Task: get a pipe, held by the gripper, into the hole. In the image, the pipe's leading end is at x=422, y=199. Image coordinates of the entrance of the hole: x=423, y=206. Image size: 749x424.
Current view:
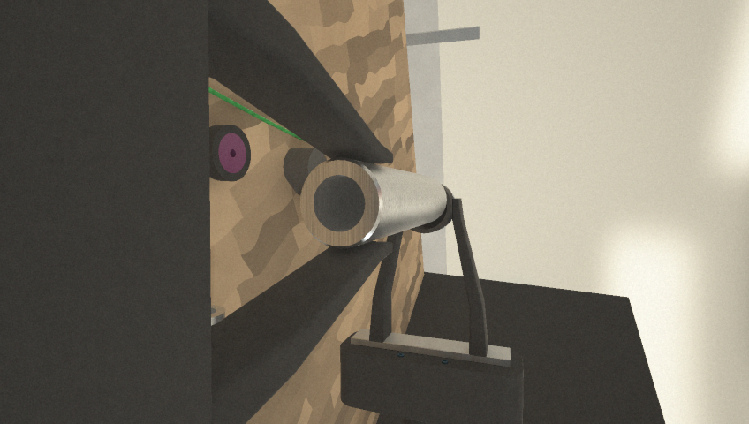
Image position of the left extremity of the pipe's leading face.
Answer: x=399, y=199
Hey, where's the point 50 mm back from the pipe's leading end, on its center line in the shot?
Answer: x=403, y=200
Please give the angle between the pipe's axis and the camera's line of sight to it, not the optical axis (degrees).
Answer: 12.9°
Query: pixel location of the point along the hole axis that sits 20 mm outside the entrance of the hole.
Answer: x=418, y=206
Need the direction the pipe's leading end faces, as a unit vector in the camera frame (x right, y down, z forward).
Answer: [0.37, -0.04, 0.93]
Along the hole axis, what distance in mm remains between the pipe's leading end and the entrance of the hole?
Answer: Can't tell exactly from nearly end-on: roughly 0 to 28 mm. A side view would settle it.
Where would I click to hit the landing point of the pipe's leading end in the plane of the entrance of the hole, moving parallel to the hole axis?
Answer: x=427, y=199
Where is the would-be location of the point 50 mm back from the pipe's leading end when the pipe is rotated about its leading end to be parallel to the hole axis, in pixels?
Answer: x=404, y=198
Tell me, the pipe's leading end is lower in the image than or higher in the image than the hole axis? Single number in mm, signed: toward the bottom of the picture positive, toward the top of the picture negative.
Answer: -5.2
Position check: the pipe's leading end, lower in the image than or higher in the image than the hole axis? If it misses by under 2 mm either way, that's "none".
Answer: Higher
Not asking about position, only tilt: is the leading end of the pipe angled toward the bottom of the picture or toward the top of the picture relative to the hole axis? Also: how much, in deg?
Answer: Up, 1.1°
